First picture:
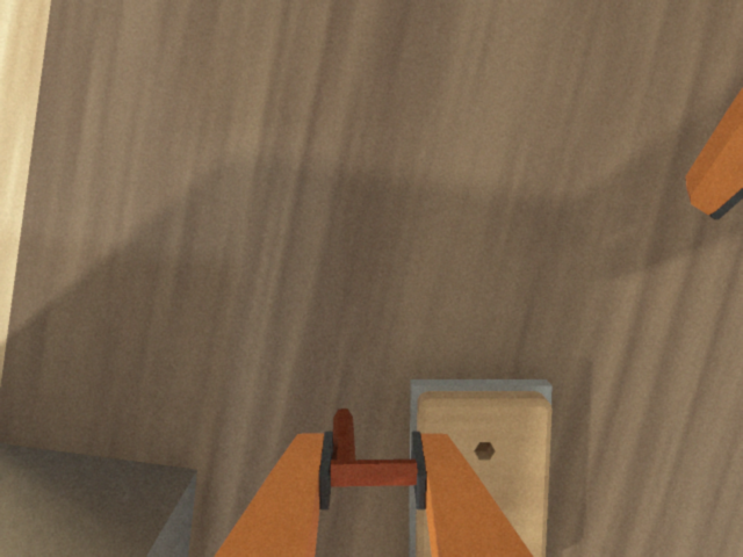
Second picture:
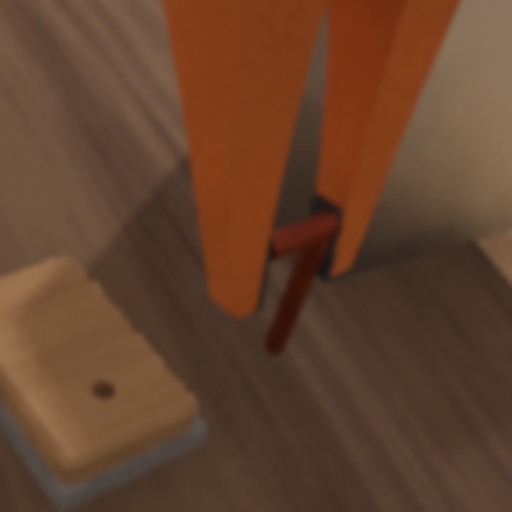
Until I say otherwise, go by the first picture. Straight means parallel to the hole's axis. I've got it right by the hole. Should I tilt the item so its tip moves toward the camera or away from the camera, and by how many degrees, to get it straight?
Tip toward the camera, 5°
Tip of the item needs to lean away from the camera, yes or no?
No
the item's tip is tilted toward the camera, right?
no
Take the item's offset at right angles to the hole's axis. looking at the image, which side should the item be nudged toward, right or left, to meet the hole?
right
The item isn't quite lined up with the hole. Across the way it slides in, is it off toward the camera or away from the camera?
toward
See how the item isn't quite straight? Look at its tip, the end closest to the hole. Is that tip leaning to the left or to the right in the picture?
Left
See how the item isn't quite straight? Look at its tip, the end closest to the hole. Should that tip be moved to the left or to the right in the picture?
Right
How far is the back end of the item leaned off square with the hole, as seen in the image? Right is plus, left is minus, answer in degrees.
3°
